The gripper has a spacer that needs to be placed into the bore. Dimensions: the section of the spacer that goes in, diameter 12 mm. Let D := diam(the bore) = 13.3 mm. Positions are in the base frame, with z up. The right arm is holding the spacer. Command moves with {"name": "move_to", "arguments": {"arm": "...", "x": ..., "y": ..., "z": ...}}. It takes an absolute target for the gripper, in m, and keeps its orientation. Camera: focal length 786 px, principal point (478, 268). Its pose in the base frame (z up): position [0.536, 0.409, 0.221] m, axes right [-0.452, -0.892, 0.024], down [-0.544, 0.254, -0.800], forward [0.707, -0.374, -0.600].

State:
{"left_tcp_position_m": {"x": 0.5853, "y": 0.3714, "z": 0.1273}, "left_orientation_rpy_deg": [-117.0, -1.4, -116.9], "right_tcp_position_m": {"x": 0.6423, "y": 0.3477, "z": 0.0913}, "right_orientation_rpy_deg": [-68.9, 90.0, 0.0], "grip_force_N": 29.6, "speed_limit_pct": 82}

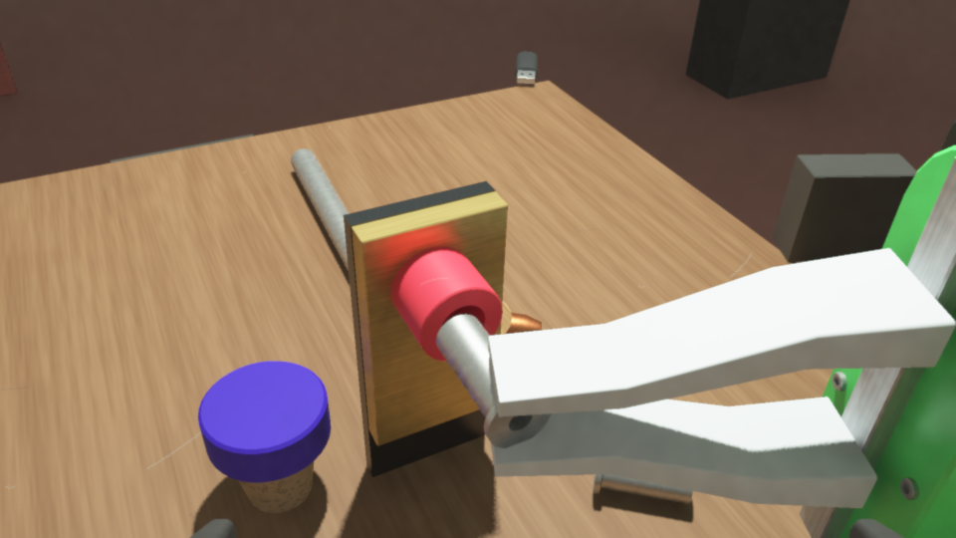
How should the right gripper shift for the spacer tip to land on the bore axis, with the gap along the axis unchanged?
{"name": "move_to", "arguments": {"arm": "right", "x": 0.6423, "y": 0.3417, "z": 0.0844}}

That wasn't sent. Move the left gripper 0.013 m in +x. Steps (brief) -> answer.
Now at {"x": 0.5853, "y": 0.3714, "z": 0.1273}
Move by {"x": 0.0130, "y": 0.0000, "z": 0.0000}
x: 0.5853 + 0.0130 = 0.5983
y: 0.3714 + 0.0000 = 0.3714
z: 0.1273 + 0.0000 = 0.1273
Answer: {"name": "move_to", "arguments": {"arm": "left", "x": 0.5983, "y": 0.3714, "z": 0.1273}}

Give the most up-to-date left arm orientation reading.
[-117.0, -1.4, -116.9]
